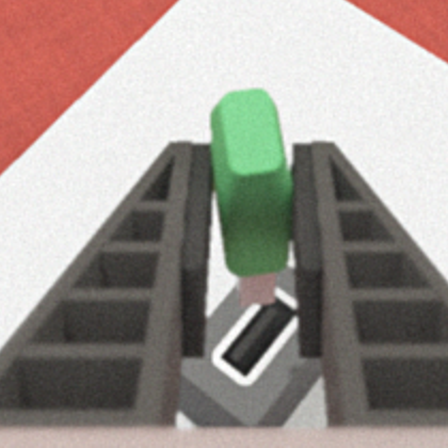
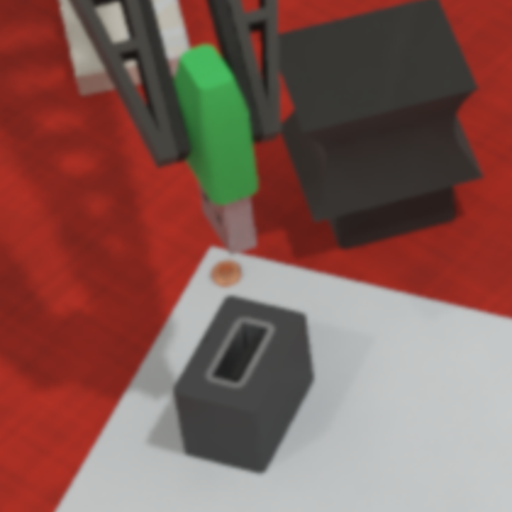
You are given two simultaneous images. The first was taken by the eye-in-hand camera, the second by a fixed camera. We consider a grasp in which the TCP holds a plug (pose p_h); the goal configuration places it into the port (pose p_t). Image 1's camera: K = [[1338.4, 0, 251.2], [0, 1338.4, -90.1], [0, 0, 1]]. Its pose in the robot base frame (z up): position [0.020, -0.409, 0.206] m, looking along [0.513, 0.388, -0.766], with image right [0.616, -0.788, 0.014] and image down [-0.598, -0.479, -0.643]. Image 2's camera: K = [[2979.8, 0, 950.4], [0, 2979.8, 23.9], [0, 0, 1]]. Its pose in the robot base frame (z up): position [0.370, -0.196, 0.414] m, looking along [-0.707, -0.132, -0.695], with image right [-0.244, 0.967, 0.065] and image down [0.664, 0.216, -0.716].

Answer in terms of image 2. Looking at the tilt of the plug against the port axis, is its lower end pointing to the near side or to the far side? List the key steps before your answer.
If it were straight, the plug would be seen about 43° from end-on
It's seen about 46° from end-on
Its rear end leans 46 - 43 = 3° to the far side, so its lower end points to the near side
Final answer: Near side
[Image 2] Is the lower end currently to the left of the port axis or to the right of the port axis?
Right
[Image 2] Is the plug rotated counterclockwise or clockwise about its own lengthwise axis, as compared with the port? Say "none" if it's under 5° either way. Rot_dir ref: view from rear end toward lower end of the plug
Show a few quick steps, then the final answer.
Across its lower end, its midline runs from [216, 233] to [242, 224]
Matched to the port, that would run from [216, 225] to [242, 231]
So it's rolled about 47° counterclockwise
Final answer: Counterclockwise
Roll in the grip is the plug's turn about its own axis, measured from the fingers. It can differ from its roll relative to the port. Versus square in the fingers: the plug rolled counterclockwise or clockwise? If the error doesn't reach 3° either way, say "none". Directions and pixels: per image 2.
Counterclockwise
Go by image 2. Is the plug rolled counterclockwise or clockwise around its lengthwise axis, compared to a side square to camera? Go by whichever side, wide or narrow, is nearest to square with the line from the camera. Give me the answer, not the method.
Counterclockwise
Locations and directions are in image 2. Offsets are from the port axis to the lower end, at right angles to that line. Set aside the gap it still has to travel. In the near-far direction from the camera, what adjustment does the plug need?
Move it nearer the camera.
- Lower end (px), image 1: [250, 259]
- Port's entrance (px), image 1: [259, 334]
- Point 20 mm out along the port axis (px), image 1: [262, 273]
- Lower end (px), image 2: [229, 228]
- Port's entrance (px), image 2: [240, 352]
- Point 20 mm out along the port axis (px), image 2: [228, 273]
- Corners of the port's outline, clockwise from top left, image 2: [241, 321], [269, 328], [239, 383], [210, 376]
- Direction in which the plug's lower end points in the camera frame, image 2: [-0.05, 0.76, 0.65]
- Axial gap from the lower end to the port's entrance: 28.3 mm
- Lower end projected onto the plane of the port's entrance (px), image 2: [246, 341]
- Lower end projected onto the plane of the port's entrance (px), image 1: [248, 348]
